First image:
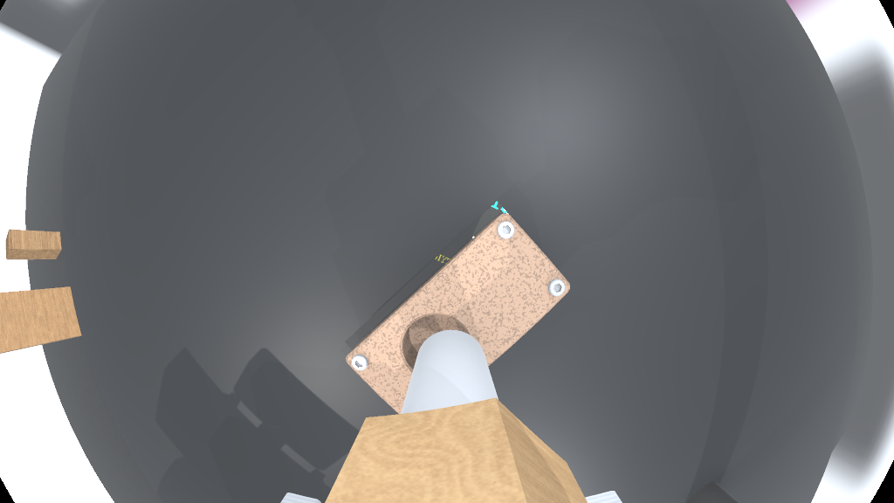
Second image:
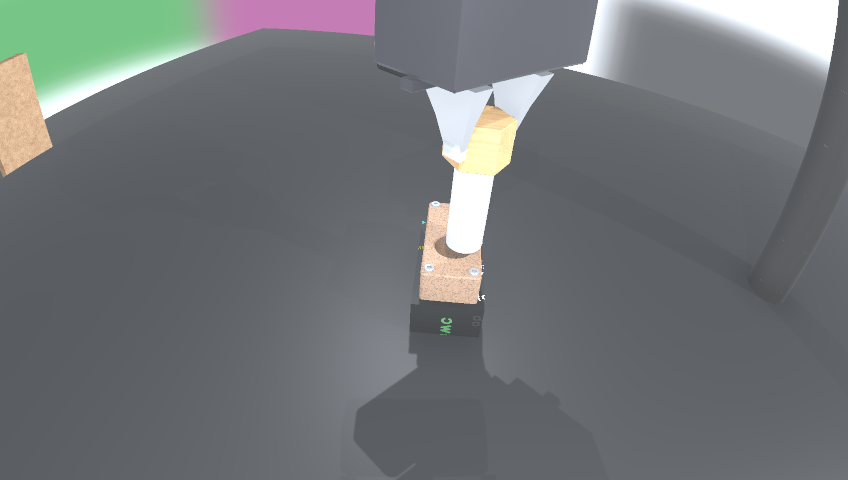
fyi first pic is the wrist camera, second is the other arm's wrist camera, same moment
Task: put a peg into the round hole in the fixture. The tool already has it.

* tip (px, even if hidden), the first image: (450, 360)
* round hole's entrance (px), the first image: (436, 348)
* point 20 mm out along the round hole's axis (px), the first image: (433, 366)
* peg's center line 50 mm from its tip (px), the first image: (451, 432)
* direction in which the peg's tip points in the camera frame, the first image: [0.02, 0.00, 1.00]
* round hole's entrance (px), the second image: (453, 245)
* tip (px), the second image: (463, 243)
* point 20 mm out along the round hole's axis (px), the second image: (455, 223)
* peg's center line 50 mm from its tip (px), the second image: (472, 185)
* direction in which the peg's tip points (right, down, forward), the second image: [-0.06, 0.77, 0.63]
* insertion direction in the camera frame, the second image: [-0.04, 0.78, 0.62]
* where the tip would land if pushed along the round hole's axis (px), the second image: (463, 245)
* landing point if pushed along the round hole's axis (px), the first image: (450, 358)

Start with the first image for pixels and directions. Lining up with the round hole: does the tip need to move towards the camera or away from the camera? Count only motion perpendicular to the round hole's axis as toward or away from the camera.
towards

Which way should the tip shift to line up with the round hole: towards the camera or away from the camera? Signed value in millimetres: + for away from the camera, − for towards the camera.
-4.0

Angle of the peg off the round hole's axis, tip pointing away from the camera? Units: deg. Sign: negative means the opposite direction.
-1

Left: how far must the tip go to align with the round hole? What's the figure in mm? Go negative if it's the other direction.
6.0

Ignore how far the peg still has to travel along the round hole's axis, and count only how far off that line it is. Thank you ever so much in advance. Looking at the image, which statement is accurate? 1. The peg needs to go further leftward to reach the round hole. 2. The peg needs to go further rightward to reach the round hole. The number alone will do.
1

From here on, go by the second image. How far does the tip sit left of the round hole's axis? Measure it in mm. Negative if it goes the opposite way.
-7.1
